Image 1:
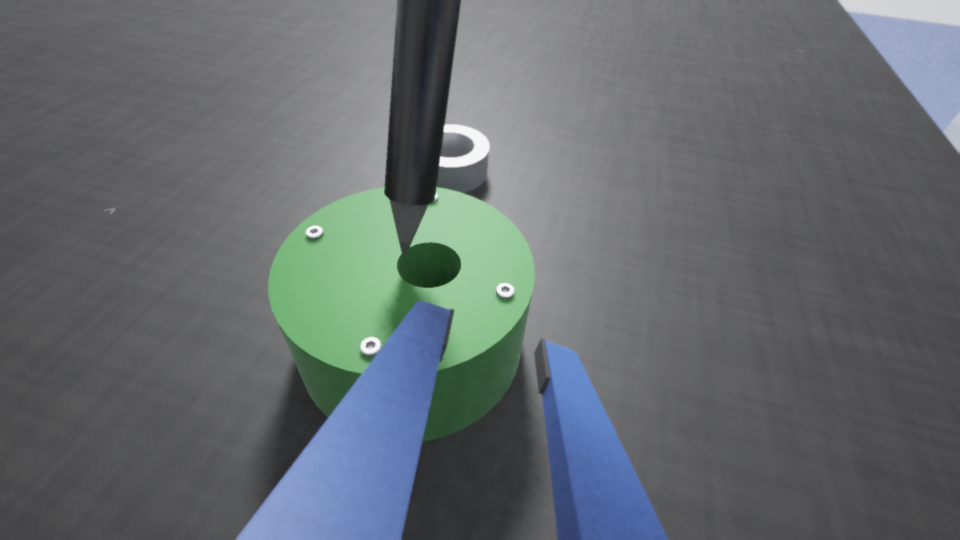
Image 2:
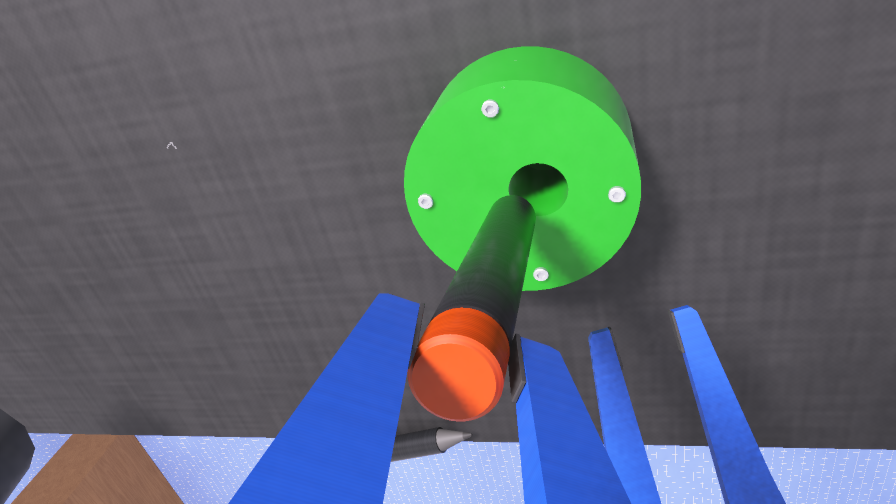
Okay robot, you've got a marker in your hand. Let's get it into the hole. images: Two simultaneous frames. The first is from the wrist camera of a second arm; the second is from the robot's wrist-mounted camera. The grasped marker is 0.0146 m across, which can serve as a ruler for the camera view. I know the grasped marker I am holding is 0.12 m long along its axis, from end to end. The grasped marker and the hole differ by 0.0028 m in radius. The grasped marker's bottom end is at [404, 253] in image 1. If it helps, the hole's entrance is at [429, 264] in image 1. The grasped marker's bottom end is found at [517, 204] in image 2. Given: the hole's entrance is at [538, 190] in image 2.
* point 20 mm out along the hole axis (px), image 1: [426, 214]
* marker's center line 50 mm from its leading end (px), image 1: [420, 84]
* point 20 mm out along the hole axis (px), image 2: [534, 219]
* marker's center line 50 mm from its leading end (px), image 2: [502, 246]
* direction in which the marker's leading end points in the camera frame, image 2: [0.19, -0.30, 0.94]
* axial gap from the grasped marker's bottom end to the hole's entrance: 4 mm
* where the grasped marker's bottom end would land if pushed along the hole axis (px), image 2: [518, 198]
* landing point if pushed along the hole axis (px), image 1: [405, 263]
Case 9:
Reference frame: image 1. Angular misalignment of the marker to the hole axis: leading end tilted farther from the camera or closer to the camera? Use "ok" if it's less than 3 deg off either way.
closer
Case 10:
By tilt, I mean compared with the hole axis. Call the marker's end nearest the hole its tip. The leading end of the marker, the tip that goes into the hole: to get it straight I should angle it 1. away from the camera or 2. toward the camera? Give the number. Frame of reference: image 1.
1
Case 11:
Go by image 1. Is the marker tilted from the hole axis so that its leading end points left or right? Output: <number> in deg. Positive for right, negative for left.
-9.2
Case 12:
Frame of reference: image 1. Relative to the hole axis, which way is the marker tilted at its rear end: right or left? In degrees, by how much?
right, 9.2 deg
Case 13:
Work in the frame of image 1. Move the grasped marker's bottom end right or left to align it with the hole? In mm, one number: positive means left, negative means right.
-8
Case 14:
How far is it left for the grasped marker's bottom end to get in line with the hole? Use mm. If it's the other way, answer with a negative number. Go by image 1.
-8
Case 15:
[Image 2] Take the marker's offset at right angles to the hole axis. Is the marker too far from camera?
Yes
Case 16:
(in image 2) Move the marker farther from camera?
No
